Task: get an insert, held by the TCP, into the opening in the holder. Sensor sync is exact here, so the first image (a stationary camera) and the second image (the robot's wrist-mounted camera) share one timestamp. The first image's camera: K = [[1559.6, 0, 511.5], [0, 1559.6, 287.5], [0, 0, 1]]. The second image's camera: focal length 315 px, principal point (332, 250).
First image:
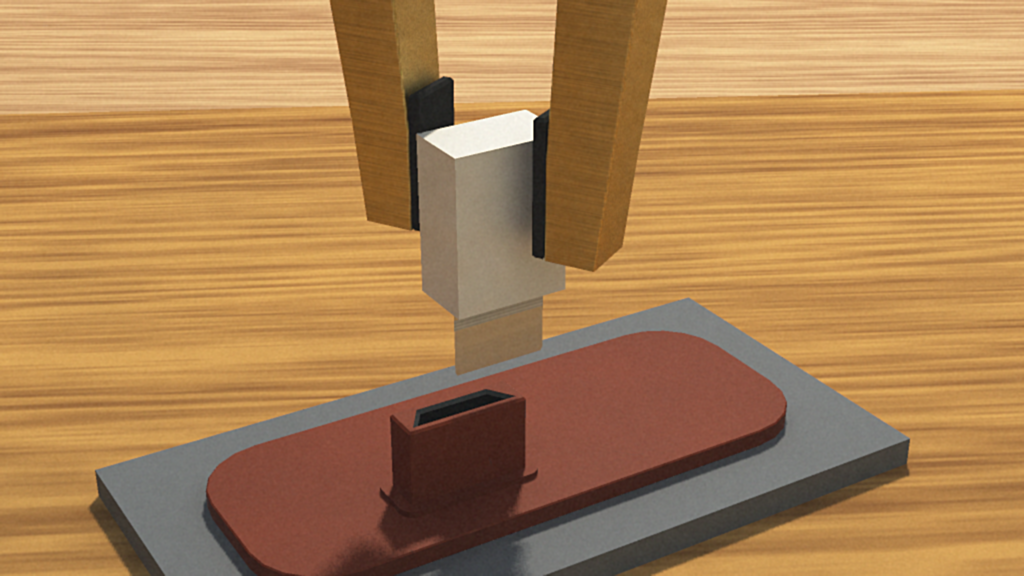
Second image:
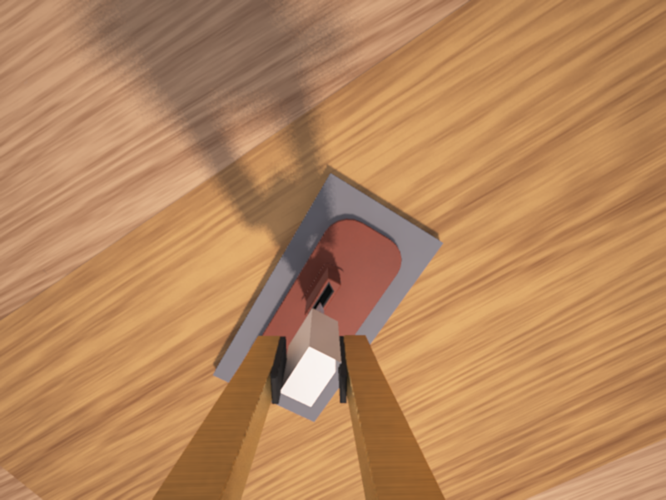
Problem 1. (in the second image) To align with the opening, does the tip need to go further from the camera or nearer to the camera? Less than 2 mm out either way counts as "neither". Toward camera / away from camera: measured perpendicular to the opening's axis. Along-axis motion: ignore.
nearer
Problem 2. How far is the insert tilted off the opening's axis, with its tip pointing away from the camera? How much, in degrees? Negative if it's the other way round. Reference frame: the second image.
0
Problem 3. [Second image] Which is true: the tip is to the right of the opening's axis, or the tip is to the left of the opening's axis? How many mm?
left, 3.3 mm
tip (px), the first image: (494, 358)
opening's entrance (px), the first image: (458, 405)
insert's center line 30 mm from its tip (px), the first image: (492, 180)
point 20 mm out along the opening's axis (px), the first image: (456, 290)
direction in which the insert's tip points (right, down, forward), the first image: [0.01, 0.89, 0.45]
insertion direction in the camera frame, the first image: [0.00, 0.90, 0.45]
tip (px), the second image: (313, 318)
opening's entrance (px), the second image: (322, 300)
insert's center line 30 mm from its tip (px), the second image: (311, 362)
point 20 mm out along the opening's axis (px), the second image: (322, 323)
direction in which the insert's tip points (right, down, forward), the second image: [-0.03, -0.28, 0.96]
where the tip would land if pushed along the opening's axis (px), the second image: (314, 311)
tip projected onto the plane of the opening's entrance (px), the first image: (494, 395)
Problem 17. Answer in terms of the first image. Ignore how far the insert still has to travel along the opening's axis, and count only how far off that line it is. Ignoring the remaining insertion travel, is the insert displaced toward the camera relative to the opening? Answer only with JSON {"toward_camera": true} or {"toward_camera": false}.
{"toward_camera": false}
